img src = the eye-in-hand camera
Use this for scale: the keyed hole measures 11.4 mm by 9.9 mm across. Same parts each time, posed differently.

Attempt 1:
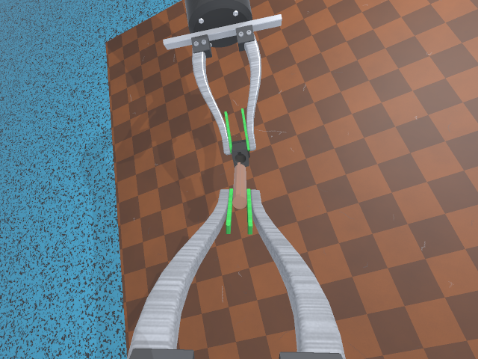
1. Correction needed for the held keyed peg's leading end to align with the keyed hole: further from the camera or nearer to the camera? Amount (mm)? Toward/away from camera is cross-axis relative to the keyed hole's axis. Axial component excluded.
nearer, 0.1 mm
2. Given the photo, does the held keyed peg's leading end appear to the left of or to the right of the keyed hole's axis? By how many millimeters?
0.0 mm
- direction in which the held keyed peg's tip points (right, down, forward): [0.01, -0.42, 0.91]

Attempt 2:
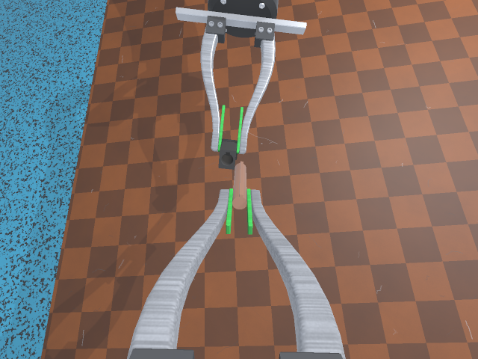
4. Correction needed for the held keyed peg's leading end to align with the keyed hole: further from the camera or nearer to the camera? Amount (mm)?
nearer, 3.4 mm
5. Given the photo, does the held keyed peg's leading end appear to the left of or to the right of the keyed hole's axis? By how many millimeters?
right, 11.8 mm
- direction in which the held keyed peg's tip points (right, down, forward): [0.02, -0.44, 0.90]

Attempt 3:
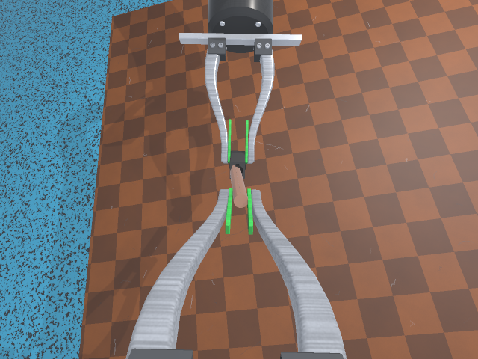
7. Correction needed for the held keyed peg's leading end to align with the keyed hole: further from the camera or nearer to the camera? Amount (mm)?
further, 6.0 mm
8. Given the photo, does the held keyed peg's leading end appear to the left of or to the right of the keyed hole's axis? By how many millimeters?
left, 1.5 mm
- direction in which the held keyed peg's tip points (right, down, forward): [-0.08, -0.36, 0.93]

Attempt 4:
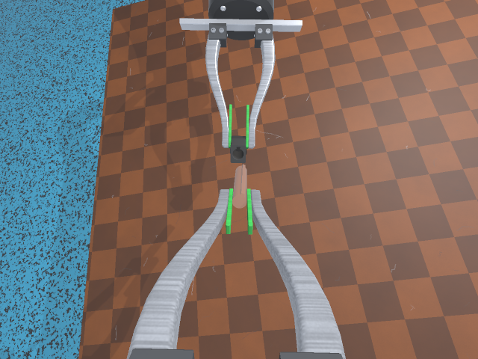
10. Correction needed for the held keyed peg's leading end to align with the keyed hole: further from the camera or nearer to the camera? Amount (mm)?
nearer, 6.3 mm
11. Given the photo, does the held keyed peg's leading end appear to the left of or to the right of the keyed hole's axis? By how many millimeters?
right, 3.2 mm
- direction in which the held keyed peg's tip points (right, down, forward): [0.03, -0.38, 0.92]

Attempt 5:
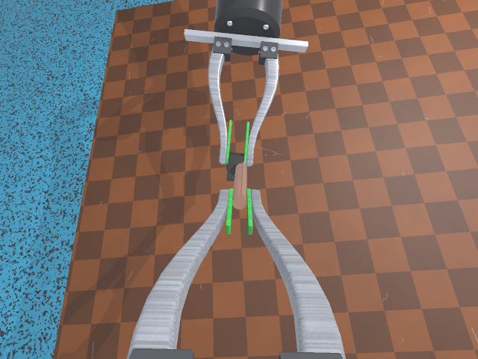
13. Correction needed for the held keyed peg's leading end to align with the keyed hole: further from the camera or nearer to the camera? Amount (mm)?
further, 8.4 mm
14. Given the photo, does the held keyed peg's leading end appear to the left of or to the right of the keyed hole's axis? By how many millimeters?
right, 5.0 mm
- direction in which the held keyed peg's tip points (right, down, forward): [0.03, -0.43, 0.90]

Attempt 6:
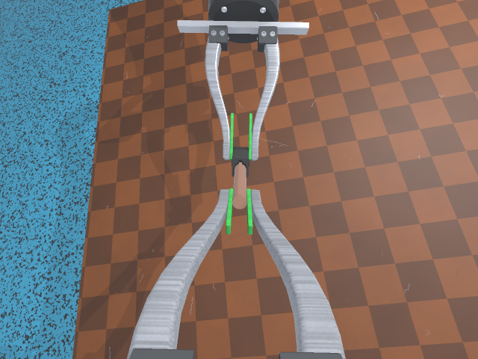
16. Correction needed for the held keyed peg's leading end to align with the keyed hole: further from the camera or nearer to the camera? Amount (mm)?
0.0 mm
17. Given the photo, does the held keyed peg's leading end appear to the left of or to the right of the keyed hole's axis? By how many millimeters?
0.0 mm
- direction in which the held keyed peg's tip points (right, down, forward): [0.01, -0.42, 0.91]
